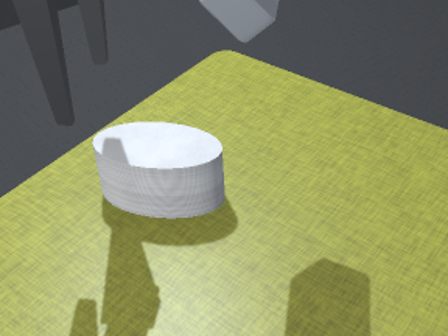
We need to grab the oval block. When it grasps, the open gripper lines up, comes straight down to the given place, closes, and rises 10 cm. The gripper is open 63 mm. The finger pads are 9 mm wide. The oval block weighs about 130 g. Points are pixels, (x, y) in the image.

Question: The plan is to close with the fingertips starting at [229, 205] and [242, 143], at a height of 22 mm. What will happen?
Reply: The fingers miss it, and close on air.
